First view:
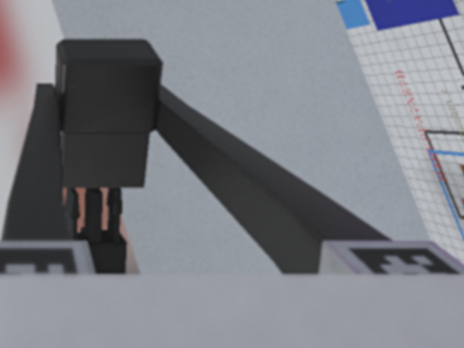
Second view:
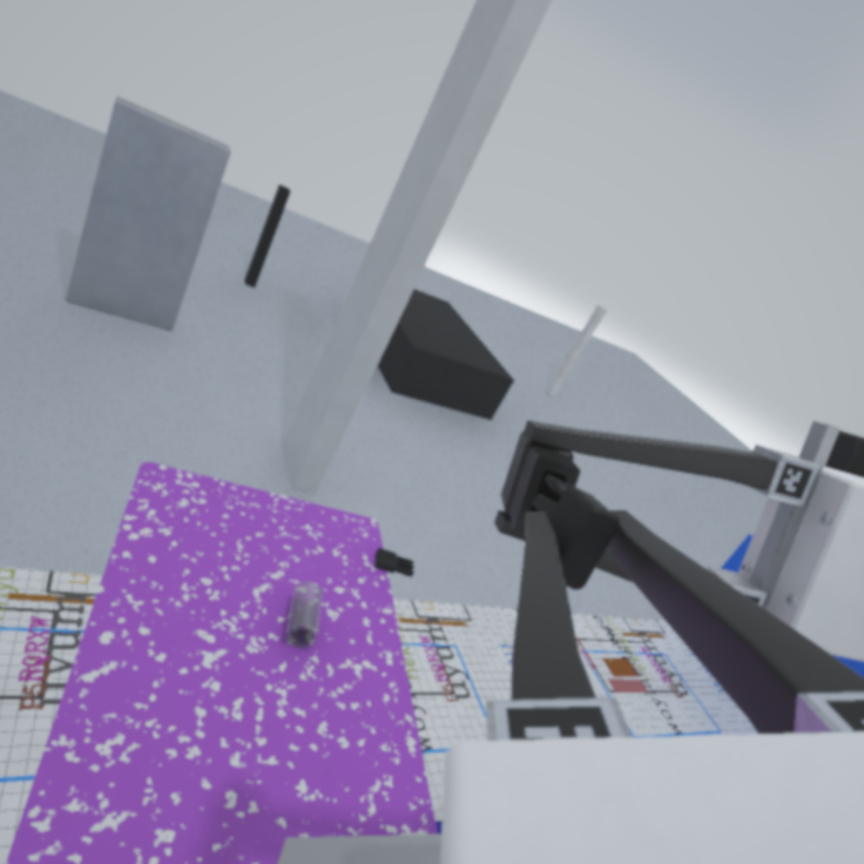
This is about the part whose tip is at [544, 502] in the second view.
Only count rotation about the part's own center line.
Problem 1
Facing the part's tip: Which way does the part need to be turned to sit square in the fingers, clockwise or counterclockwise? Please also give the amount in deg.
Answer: 29 degrees clockwise

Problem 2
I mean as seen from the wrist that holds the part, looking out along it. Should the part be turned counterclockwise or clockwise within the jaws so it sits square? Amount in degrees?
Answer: 29 degrees counterclockwise

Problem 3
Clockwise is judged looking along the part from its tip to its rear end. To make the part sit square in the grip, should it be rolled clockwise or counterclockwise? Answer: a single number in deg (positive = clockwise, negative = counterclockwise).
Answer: +29

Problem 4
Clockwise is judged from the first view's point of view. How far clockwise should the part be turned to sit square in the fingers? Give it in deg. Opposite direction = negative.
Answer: +29
